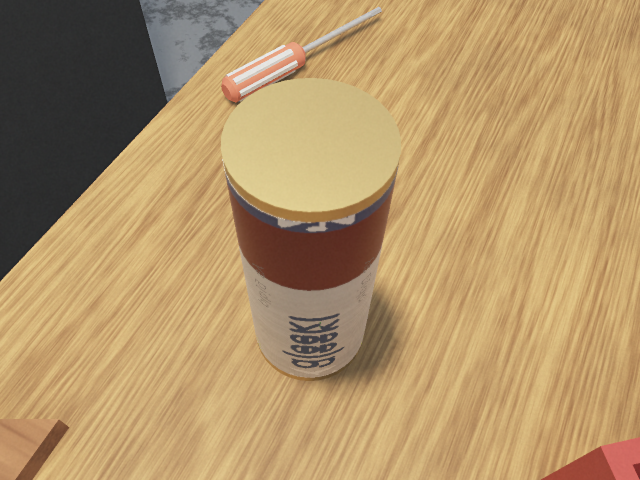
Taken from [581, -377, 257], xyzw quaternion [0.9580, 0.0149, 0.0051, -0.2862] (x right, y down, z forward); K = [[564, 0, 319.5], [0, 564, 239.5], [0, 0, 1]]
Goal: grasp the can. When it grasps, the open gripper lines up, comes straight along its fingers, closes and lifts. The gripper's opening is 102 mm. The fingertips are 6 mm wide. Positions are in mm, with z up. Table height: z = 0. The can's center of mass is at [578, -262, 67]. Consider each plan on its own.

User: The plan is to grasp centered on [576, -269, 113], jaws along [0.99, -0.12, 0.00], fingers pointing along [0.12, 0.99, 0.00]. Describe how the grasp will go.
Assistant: It's held firmly, and lifts cleanly.

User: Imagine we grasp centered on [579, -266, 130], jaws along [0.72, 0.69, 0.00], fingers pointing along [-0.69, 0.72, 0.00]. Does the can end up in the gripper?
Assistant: Yes
